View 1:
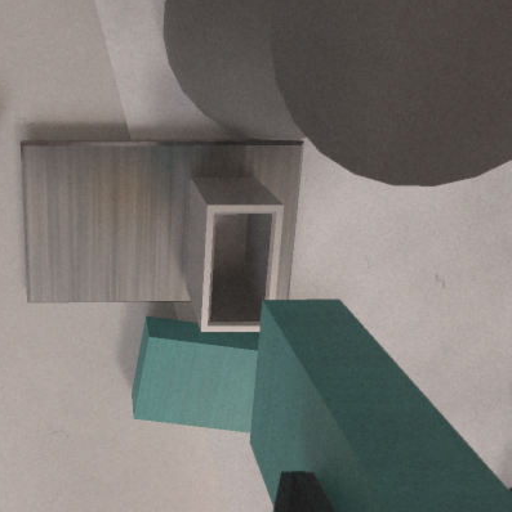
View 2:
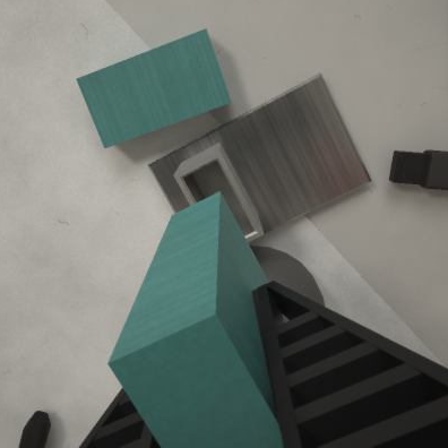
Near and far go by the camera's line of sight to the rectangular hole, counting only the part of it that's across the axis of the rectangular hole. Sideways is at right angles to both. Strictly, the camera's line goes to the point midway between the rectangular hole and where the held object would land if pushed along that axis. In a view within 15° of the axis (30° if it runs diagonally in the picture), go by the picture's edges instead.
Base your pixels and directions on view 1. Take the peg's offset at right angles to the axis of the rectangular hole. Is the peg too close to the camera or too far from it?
Too close
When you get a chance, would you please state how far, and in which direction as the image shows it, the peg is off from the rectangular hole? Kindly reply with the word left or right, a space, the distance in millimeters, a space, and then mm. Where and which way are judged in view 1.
left 1.0 mm
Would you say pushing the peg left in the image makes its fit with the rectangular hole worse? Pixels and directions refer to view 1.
Yes
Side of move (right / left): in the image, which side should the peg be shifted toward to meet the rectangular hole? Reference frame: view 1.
Right
